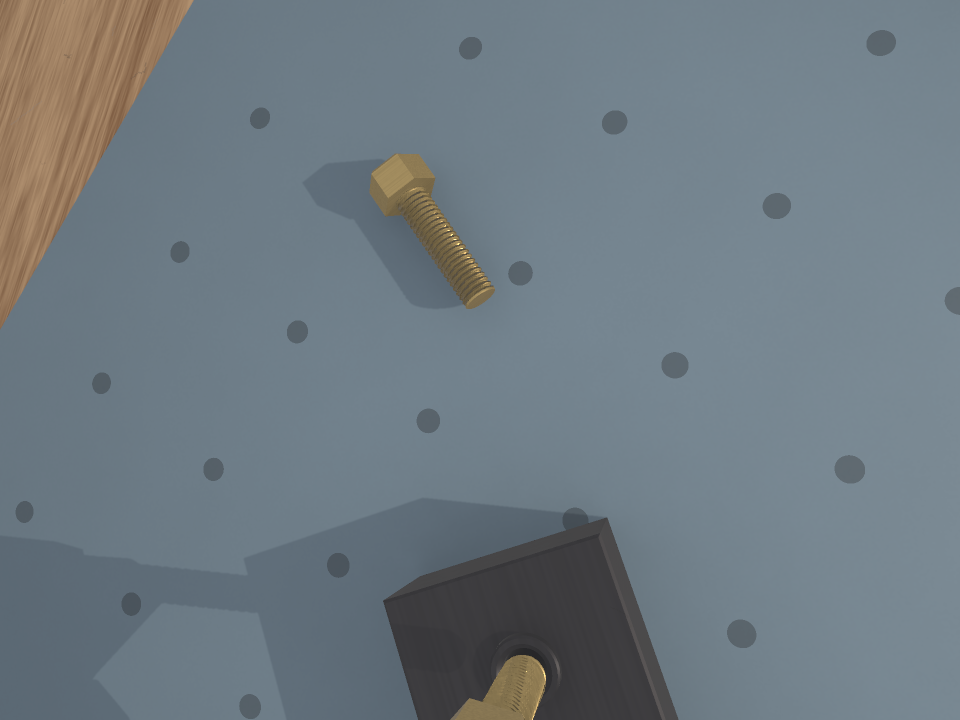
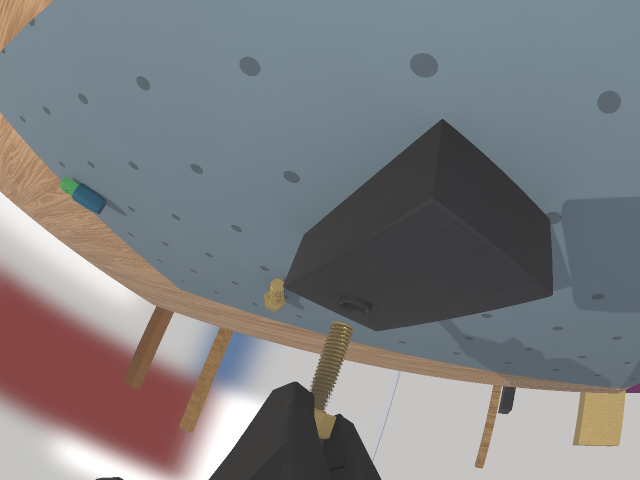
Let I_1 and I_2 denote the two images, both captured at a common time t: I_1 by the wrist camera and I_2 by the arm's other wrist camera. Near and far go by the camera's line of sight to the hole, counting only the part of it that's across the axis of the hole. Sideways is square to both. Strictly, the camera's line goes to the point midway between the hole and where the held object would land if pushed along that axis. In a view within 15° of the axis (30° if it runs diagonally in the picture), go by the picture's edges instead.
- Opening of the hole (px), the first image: (524, 673)
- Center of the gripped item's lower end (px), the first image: (523, 677)
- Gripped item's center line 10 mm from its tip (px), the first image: (513, 699)
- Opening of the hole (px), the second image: (353, 308)
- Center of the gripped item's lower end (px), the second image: (342, 325)
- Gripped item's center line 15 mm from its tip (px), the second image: (328, 368)
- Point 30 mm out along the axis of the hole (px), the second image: (325, 394)
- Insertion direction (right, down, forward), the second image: [0.32, -0.84, 0.45]
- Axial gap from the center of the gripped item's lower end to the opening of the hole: 6.5 mm
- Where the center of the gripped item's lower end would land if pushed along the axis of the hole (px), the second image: (348, 307)
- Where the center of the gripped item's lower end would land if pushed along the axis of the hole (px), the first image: (529, 665)

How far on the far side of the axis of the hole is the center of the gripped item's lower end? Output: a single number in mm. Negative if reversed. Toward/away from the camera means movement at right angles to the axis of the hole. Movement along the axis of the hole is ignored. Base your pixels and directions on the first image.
-1.8

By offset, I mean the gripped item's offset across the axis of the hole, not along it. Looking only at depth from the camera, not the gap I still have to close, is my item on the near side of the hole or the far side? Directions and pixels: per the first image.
It's on the near side.
